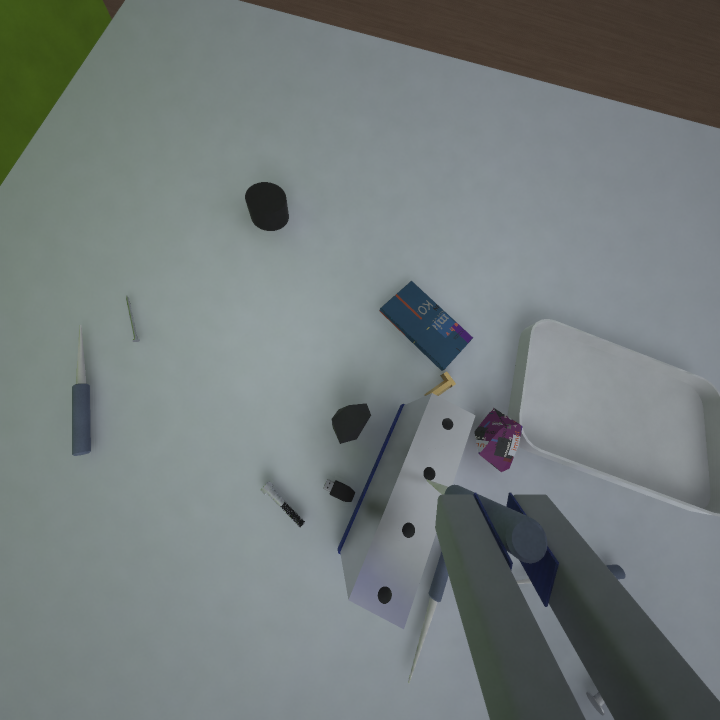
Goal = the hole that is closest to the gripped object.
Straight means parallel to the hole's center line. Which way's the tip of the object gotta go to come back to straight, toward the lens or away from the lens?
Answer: Toward

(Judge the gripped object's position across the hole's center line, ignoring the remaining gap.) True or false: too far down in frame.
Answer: True

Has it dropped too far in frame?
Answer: Yes

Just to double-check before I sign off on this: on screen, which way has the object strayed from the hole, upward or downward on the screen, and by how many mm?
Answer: Downward, 4 mm

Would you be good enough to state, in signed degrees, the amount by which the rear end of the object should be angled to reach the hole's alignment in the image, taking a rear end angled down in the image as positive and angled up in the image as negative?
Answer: -2°
